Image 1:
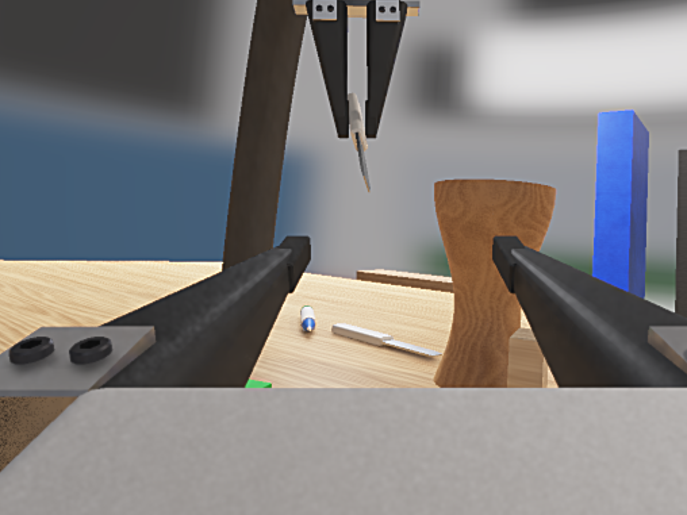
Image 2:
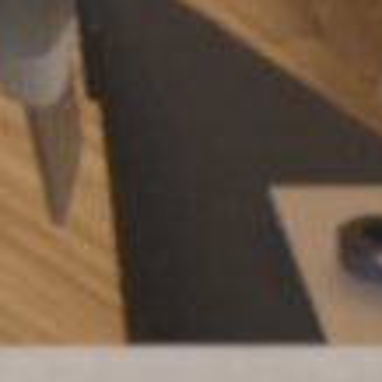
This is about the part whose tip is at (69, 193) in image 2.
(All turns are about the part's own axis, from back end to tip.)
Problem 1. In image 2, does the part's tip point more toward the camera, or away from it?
away
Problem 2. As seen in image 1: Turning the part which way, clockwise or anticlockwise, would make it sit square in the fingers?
clockwise
